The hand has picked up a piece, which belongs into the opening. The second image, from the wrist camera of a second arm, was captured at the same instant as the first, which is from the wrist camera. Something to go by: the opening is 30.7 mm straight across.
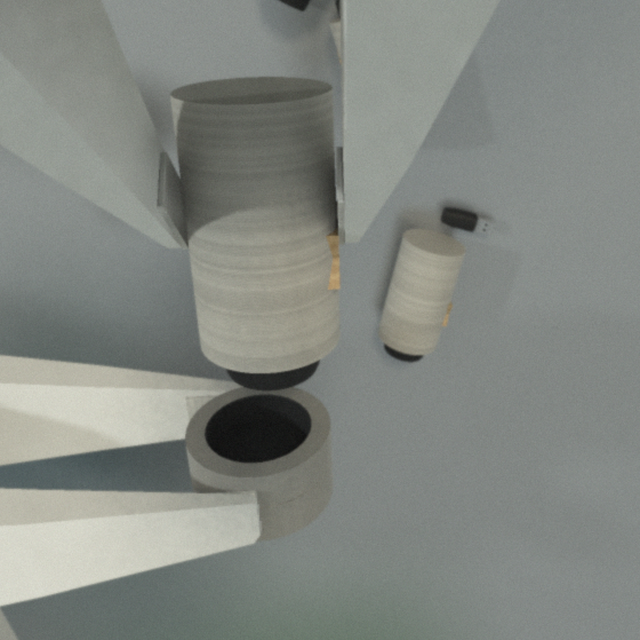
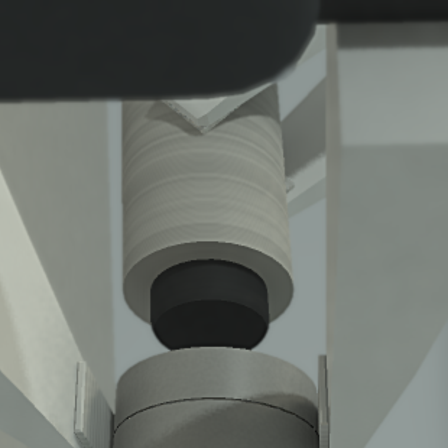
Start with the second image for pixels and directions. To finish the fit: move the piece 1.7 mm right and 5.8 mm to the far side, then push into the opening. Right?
Not yet. That move goes the wrong way. Swing the piece's rear end 3 degrees right, pivoting on its leading end. Shift the piece 1.7 mm right and 5.8 mm to the near side. Then slide it straight in.
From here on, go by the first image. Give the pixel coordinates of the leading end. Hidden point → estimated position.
(273, 365)
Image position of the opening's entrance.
(258, 426)
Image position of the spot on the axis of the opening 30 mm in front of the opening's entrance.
(250, 340)
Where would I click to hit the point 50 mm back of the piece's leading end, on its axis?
(260, 200)
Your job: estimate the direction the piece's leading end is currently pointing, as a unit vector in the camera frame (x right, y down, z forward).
[0.02, 0.92, 0.39]
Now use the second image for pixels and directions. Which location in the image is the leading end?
(211, 331)
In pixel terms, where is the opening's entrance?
(218, 397)
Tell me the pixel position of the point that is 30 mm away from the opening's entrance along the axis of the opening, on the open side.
(218, 278)
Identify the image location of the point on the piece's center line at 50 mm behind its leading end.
(203, 153)
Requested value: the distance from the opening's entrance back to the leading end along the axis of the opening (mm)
19.7 mm
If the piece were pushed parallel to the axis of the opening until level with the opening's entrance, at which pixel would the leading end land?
(210, 409)
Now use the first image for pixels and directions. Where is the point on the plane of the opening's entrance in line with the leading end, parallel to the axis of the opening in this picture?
(277, 420)
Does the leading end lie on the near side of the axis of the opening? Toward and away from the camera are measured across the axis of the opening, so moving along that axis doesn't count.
no
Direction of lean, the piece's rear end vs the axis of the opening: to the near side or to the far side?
far side
